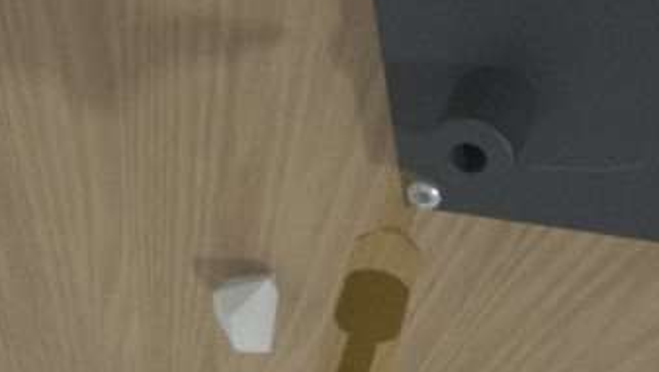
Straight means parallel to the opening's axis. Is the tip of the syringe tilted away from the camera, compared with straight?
No

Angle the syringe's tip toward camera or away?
away

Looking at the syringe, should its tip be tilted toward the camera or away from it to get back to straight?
away

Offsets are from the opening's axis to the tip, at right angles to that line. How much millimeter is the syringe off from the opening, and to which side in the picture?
7 mm to the left

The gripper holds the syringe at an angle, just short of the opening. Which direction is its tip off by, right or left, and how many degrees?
Left, 9 degrees

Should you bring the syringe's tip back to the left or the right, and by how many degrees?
The right, 9°

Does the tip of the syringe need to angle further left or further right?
Further right
